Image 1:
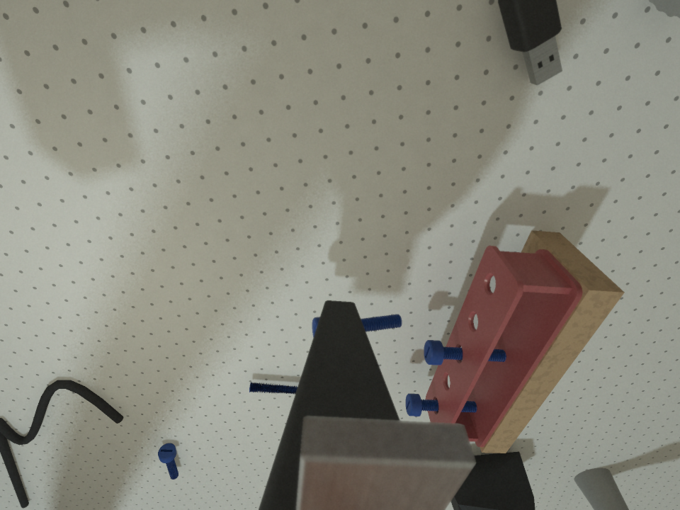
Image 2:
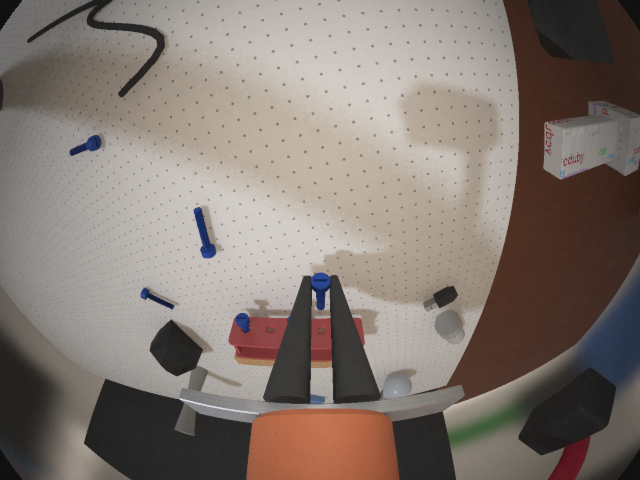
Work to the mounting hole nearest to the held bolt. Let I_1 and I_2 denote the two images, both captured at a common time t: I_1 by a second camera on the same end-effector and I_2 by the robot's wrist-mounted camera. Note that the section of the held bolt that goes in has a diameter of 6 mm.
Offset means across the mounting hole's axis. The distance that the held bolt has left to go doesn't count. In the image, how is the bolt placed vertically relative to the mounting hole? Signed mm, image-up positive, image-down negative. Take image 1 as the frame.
-1.3 mm
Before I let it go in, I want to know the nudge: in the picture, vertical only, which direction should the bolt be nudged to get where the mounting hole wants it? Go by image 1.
Up
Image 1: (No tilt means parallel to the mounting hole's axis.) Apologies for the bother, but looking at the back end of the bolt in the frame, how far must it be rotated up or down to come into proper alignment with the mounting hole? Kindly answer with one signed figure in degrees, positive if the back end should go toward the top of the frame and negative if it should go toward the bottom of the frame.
+9°
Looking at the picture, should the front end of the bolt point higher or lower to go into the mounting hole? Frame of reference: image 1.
lower
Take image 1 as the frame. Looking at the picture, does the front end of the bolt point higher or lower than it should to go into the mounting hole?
higher
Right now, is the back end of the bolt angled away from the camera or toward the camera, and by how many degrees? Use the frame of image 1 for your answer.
Toward the camera, 10 degrees
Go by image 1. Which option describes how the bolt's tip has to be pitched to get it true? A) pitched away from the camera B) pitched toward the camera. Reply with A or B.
B
